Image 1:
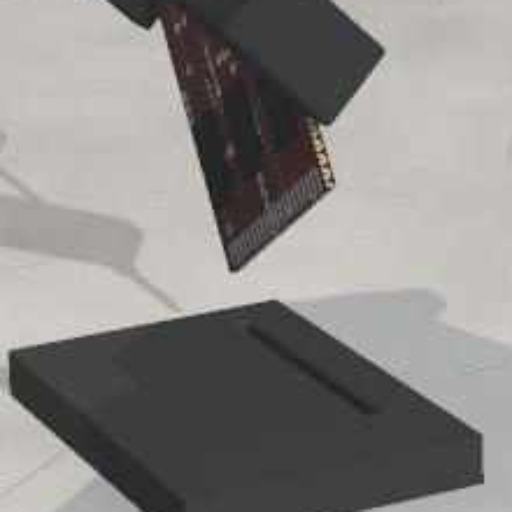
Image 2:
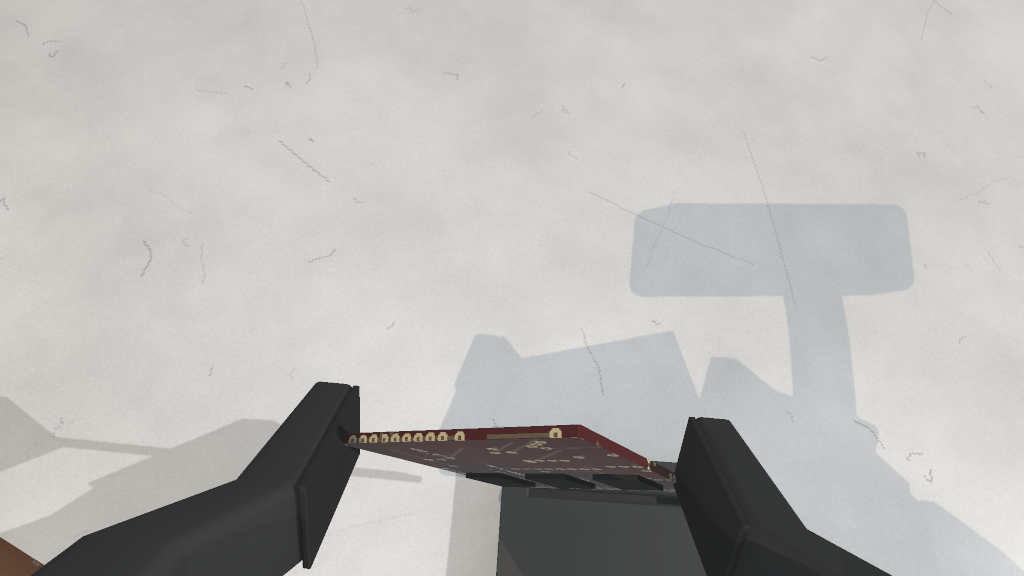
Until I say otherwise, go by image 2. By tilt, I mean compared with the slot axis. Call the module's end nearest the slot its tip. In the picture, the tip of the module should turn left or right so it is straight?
left

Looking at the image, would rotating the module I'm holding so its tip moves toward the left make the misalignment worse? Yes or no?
No

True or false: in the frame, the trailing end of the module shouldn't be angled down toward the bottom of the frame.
False

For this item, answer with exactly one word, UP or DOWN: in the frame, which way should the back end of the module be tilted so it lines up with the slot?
DOWN

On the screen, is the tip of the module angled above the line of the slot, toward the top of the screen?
No

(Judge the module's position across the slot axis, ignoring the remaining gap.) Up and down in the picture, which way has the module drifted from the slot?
Up

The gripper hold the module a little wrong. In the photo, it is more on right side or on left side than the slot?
Left side

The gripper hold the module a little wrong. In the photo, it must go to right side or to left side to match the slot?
Right side
